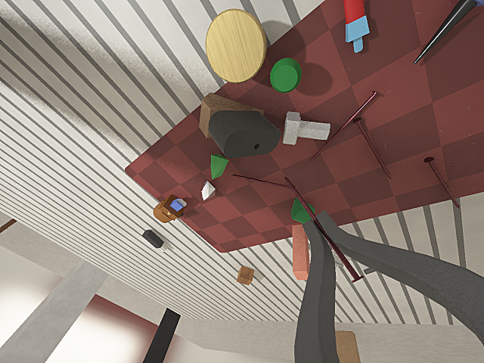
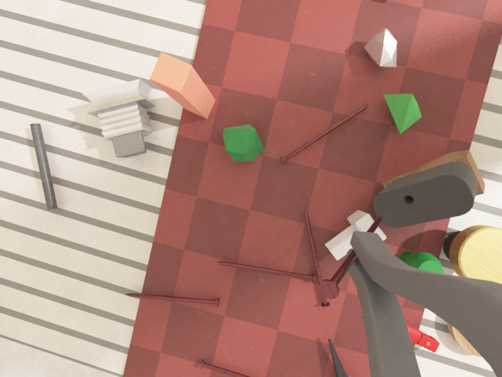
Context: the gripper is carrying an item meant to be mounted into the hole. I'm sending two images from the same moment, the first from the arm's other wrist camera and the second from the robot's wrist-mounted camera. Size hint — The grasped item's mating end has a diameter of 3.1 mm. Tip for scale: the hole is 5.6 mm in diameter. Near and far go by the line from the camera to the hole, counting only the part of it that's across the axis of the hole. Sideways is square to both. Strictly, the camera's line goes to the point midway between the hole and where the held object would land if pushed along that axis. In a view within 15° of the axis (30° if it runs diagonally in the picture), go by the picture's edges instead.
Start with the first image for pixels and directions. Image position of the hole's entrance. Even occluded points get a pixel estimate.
[257, 146]
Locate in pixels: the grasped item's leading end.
[284, 176]
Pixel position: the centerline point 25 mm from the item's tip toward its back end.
[302, 201]
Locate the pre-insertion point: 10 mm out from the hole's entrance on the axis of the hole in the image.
[263, 153]
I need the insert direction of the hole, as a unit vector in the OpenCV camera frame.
[-0.47, -0.67, 0.57]
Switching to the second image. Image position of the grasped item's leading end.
[380, 217]
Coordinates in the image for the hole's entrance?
[408, 200]
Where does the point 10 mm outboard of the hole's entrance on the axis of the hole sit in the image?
[404, 205]
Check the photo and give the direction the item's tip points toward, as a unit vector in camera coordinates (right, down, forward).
[0.59, -0.24, 0.77]
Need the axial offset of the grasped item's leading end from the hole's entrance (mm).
35.5
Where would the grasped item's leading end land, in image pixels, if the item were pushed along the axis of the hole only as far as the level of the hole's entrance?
[397, 196]
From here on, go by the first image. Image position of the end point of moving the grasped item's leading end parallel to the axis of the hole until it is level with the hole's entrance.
[260, 150]
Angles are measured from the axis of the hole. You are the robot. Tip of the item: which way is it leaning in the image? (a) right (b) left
a
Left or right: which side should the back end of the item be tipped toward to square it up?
Right
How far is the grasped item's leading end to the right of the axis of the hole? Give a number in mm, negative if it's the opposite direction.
0.3
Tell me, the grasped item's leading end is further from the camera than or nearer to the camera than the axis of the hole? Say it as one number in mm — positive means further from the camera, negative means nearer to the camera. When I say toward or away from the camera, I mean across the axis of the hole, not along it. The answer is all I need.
6.3
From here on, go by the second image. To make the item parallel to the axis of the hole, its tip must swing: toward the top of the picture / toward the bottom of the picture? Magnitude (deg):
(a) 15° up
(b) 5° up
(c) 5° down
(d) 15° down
b
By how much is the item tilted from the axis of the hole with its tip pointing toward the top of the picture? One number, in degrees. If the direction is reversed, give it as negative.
-5
